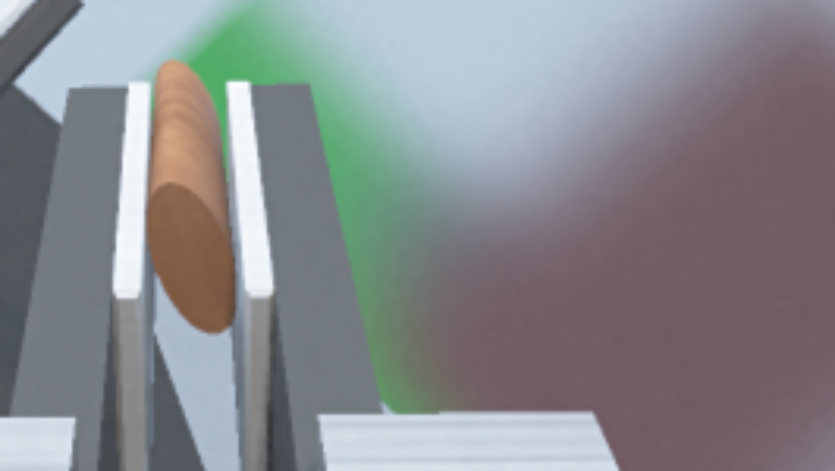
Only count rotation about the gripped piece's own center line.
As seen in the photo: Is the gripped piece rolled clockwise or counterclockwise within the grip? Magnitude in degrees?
Counterclockwise, 18°
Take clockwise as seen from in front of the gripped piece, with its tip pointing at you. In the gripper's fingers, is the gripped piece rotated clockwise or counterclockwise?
Clockwise
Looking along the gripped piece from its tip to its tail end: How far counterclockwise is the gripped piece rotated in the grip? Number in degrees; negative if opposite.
-18
